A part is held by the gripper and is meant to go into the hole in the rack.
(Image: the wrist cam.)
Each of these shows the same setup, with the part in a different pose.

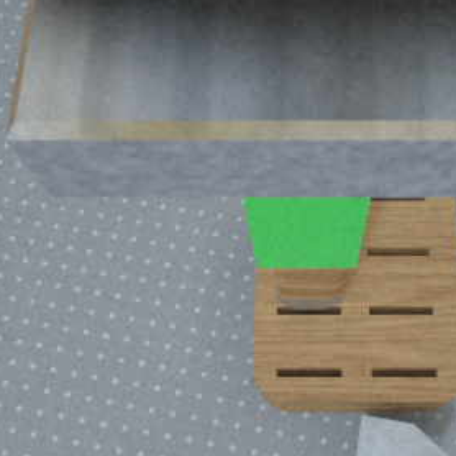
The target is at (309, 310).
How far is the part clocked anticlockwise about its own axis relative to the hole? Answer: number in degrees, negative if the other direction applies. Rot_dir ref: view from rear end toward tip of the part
0
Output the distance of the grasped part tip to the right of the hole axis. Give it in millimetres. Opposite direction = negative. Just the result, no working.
0.0
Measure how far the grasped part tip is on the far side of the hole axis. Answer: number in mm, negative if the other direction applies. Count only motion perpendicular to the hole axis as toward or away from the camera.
0.0
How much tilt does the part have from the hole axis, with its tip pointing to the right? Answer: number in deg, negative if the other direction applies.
0
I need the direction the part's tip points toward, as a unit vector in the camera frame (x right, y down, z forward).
[0.00, 0.34, 0.94]

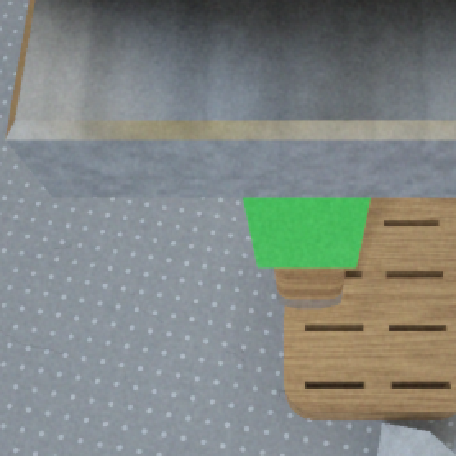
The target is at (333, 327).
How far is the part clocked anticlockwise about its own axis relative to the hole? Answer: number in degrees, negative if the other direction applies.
0
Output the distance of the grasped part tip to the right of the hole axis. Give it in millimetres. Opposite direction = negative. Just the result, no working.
-10.0
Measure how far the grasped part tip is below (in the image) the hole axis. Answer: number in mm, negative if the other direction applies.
-0.1
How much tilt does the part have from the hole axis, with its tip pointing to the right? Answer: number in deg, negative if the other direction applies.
0
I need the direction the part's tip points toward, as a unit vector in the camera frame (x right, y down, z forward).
[0.00, 0.34, 0.94]

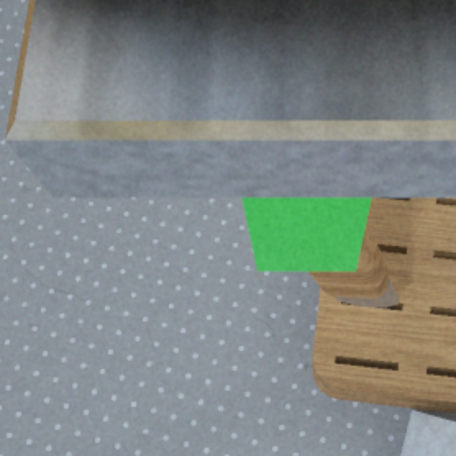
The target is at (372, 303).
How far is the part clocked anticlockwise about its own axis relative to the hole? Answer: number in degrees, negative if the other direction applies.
0
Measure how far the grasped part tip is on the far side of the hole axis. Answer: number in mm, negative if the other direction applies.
-4.9
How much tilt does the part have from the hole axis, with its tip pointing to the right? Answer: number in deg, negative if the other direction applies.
14
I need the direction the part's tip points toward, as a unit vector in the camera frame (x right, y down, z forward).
[0.25, 0.33, 0.91]

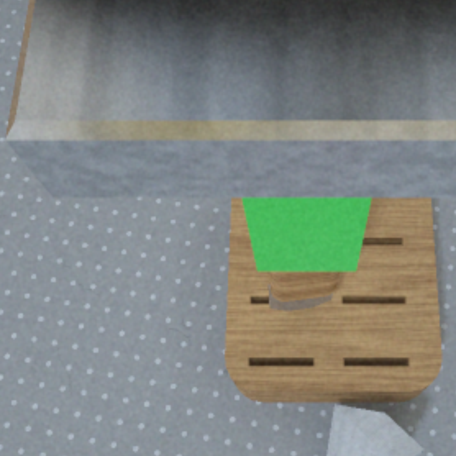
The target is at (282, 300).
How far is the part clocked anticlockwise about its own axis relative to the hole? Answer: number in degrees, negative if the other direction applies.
9
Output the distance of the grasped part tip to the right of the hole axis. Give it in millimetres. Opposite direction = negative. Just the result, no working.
6.1
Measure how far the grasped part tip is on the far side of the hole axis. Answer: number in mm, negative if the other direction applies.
-4.2
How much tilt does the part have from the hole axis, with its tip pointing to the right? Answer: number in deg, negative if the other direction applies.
-2
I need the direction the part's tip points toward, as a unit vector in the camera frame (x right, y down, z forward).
[-0.04, 0.34, 0.94]

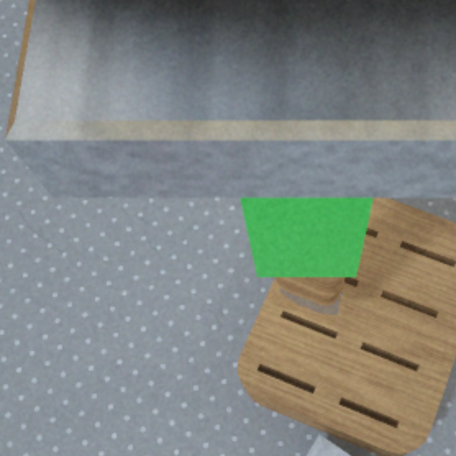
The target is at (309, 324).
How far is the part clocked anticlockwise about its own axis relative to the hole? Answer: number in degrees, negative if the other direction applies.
0
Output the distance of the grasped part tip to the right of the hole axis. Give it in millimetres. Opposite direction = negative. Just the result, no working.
0.1
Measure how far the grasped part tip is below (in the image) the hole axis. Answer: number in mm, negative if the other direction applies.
-0.5
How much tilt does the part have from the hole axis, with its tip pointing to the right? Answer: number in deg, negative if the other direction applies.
0
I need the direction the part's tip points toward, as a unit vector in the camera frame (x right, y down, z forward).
[0.00, 0.34, 0.94]

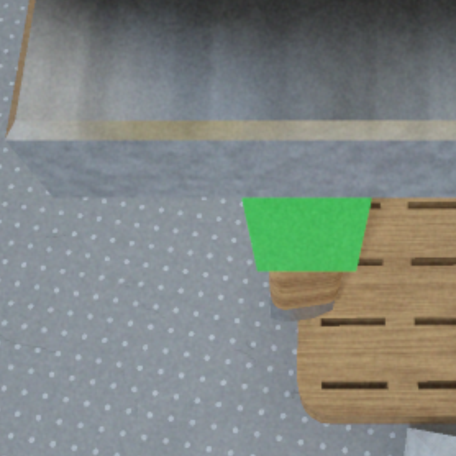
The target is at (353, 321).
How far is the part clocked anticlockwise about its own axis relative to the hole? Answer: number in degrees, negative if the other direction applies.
9
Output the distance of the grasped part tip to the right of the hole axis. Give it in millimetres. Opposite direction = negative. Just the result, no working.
-18.7
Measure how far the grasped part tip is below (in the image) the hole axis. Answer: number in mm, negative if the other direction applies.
-0.8
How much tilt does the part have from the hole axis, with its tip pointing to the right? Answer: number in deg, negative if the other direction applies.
-3
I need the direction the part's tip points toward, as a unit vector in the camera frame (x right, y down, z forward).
[-0.03, 0.38, 0.92]

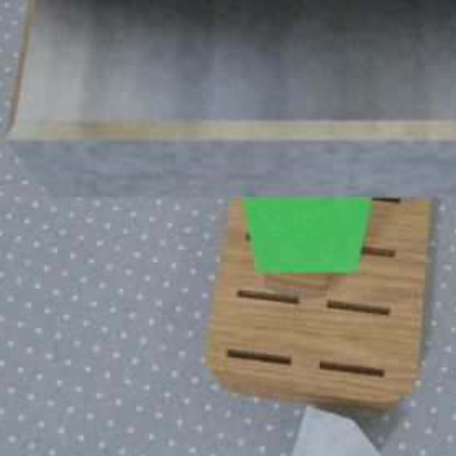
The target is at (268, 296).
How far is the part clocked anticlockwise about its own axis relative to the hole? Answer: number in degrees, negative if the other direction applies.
-2
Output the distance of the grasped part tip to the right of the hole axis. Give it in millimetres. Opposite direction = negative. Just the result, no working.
9.4
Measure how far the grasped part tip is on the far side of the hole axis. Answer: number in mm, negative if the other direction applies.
-2.3
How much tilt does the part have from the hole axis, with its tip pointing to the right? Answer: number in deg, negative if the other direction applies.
-3
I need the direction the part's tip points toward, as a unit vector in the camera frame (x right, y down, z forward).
[-0.06, 0.29, 0.95]

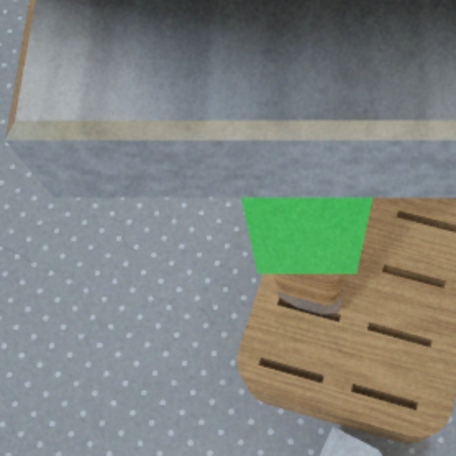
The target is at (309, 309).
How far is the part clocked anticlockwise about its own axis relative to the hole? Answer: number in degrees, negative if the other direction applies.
0
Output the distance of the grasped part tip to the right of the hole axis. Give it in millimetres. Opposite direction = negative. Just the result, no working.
0.0
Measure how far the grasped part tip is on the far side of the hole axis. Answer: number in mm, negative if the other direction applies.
0.0
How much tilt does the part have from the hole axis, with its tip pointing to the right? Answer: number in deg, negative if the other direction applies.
0
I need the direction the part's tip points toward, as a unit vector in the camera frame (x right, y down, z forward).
[0.00, 0.35, 0.94]
